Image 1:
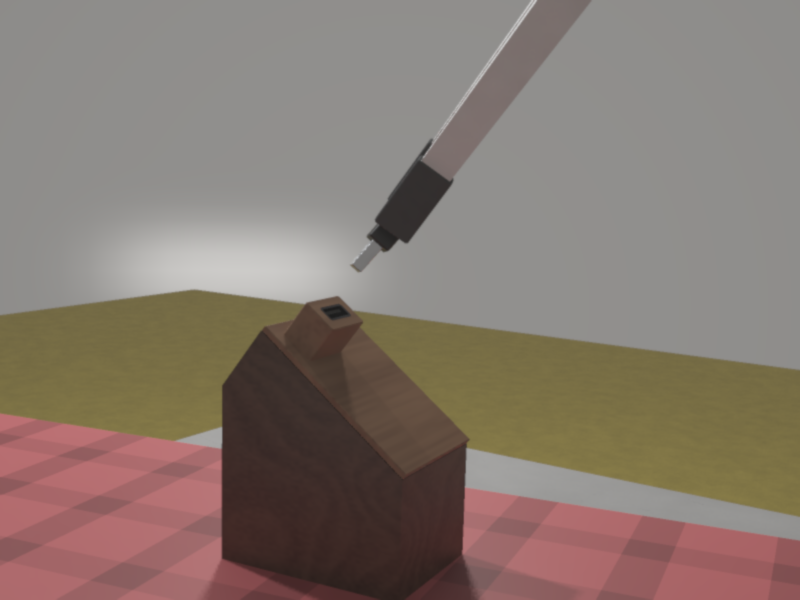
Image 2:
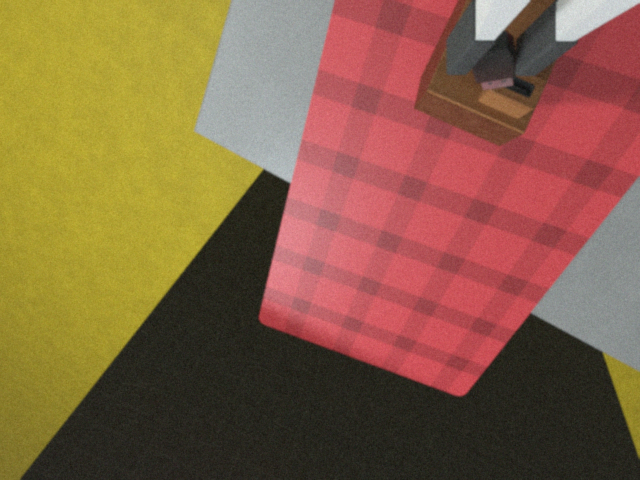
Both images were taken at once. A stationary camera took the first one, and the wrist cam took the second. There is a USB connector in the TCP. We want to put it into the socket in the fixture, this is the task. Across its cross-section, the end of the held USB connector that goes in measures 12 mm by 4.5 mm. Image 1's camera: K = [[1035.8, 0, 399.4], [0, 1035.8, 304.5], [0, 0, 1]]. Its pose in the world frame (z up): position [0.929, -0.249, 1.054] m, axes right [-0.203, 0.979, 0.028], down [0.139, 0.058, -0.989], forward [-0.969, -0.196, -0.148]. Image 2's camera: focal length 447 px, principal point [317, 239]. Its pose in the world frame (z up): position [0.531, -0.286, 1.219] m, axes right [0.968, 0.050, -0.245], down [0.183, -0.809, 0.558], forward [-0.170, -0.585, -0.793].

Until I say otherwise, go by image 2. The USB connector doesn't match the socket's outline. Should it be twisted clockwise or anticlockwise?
clockwise
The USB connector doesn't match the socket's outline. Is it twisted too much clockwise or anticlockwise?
anticlockwise
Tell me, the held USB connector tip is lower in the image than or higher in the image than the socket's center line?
lower
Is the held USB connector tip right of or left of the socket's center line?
left
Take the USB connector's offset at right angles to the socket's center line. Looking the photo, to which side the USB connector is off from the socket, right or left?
Left
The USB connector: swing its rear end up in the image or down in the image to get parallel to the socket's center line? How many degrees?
down, 6.5°
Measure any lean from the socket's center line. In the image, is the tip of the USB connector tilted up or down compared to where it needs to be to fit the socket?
down
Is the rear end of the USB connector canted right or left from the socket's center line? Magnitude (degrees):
left, 26.3°
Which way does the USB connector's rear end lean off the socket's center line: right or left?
left
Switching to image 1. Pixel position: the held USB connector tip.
[355, 268]
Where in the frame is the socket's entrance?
[335, 312]
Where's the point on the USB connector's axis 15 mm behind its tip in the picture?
[381, 238]
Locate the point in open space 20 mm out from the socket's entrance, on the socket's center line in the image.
[366, 270]
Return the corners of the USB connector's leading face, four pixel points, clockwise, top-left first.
[349, 264], [351, 264], [361, 272], [358, 272]
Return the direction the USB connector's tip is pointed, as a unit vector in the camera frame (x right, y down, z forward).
[-0.66, 0.75, -0.06]
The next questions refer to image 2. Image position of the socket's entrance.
[518, 85]
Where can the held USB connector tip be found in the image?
[497, 83]
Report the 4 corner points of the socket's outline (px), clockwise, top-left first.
[508, 75], [532, 86], [528, 95], [504, 85]
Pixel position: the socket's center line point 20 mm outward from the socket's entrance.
[540, 69]
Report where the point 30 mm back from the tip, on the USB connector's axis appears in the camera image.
[491, 48]
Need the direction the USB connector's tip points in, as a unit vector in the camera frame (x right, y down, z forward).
[0.44, 0.11, 0.89]
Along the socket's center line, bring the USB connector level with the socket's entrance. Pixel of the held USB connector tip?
[487, 92]
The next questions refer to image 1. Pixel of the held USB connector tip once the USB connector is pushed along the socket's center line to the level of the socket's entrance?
[337, 292]
